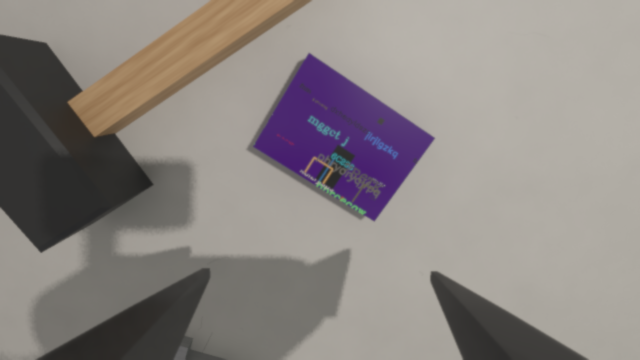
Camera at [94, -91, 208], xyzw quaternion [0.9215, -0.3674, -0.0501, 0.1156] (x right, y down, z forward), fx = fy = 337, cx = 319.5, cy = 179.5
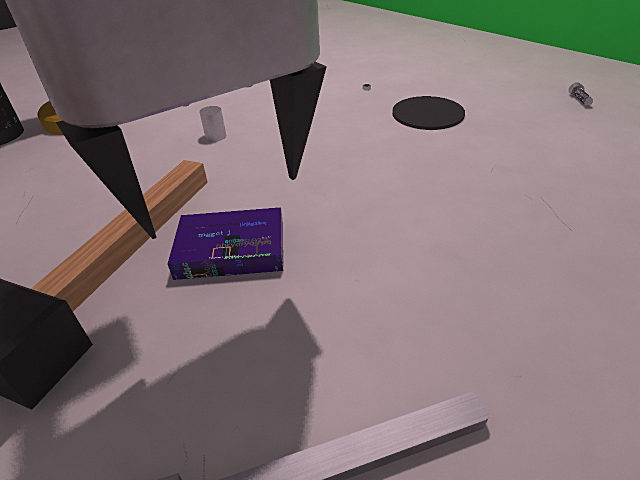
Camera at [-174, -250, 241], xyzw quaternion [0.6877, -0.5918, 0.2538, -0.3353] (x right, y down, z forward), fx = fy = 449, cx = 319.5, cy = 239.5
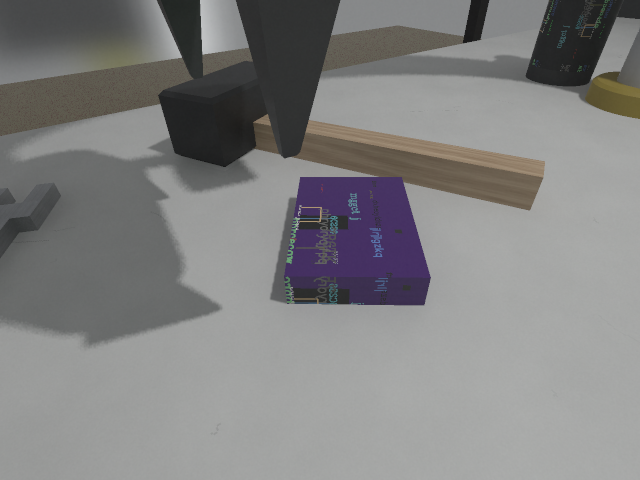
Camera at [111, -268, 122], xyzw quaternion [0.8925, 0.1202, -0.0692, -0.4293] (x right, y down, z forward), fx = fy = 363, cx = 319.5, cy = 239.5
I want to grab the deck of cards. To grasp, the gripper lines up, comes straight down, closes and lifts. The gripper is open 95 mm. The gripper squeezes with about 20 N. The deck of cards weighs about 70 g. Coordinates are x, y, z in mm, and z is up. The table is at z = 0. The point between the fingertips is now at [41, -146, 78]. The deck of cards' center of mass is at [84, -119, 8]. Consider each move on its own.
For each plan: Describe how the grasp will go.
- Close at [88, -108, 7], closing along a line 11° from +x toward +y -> It's held firmly, and lifts cleanly.
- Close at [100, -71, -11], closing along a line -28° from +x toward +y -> A finger hits the table on the way in.
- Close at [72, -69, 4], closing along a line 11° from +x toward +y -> The fingers miss it, and close on air.
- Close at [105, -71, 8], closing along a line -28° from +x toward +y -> It slips out as the fingers close.
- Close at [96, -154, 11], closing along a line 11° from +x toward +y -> It's held firmly, and lifts cleanly.
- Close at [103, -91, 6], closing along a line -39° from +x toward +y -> It slips out as the fingers close.
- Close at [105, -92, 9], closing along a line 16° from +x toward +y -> A finger hits the deck of cards on the way in.
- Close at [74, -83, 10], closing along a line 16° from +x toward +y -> It's held firmly, and lifts cleanly.
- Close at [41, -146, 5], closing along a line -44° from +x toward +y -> A finger catches its edge, and pushes it aside.
